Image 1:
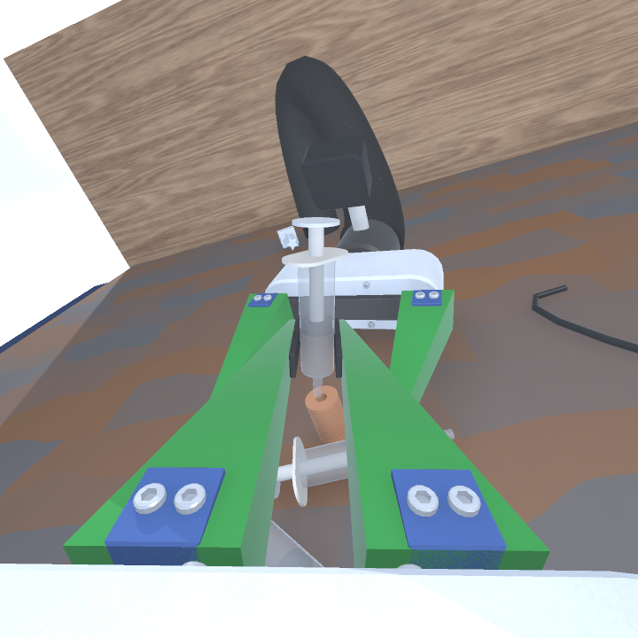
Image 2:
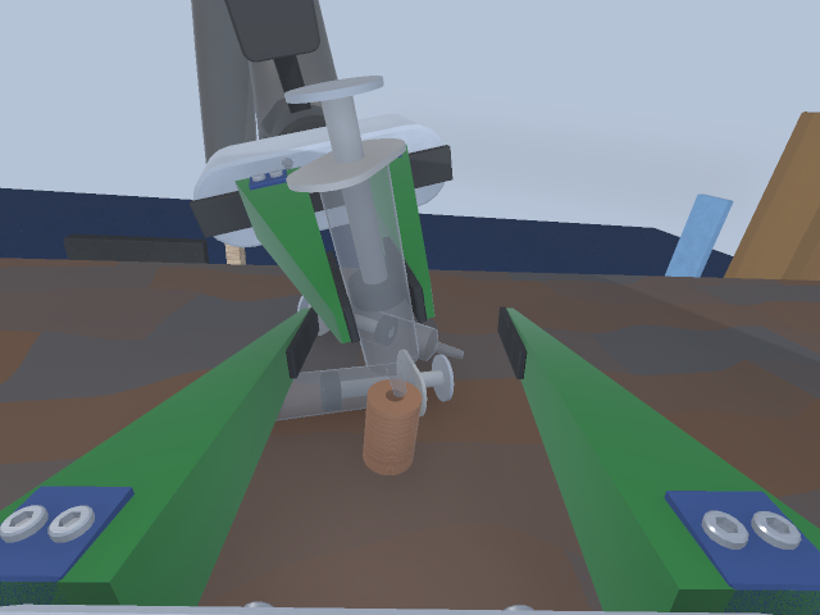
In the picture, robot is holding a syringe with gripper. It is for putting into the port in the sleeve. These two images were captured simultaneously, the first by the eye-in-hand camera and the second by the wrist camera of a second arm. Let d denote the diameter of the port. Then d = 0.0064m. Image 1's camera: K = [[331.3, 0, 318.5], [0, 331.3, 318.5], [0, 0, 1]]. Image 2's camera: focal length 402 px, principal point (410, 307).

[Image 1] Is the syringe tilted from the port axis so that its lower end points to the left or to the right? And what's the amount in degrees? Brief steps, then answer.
Lower end at (317, 395)
50 mm back along its center line: (316, 310)
If it were straight, that would be at (287, 318)
The difference has a component of 30.1 px to the right
At about 2.08 px/mm, that's 30.1 / 2.08 = 14.5 mm
Its tail end leans asin(14.5 / 50) = 17° that way, so its lower end points to the left
=> Left, 17 degrees
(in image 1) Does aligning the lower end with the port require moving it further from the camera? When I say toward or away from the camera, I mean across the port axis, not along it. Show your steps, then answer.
Image 1: lower end at (317, 395), port at (321, 397)
Image 2: lower end at (400, 392), port at (394, 395)
Let g be the gap along the axis, d the offset away from image 1's camera, and s the offset to the right in image 1
s ≈ -1.3 mm
In image 1 it looks 1.9 mm out along the axis: 0.76 g + 0.65 d = 1.9
In image 2 it looks 1.2 mm out along the axis: 0.79 g - 0.51 d - 0.34 s = 1.2
Solving: g = 1.6 mm, d = 1.0 mm
=> No
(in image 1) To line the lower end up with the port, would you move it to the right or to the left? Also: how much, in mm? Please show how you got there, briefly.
Lower end at (317, 395), port at (321, 397)
Gap along the axis ≈ 1.7 mm
Pushed straight in, it lands at (318, 397)
Its miss has a component of 2.4 px to the left
Scale that way ≈ 1.83 px/mm
Offset = 2.4 / 1.83 = 1.3 mm
=> Right, 1.3 mm
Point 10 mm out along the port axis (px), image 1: (316, 383)
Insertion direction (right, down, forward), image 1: [0.28, 0.84, 0.47]
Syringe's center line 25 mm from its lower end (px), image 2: (387, 335)
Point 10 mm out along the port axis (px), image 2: (397, 371)
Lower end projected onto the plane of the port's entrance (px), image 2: (399, 396)
